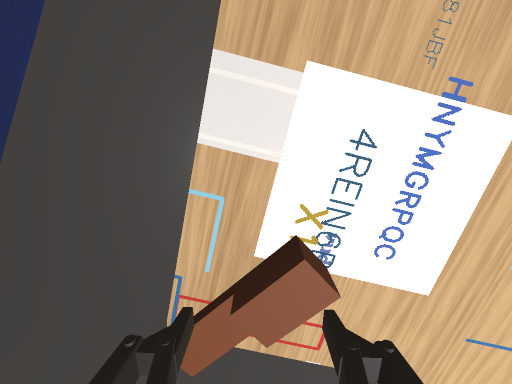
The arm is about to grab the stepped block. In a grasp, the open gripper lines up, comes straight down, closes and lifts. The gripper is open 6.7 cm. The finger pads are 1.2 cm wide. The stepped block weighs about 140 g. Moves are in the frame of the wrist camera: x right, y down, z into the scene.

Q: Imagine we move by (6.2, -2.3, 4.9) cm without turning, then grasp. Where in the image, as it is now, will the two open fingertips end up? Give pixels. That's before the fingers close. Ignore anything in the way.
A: (296, 249) and (387, 250)

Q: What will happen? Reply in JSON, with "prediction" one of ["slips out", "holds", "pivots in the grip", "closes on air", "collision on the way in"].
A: {"prediction": "collision on the way in"}
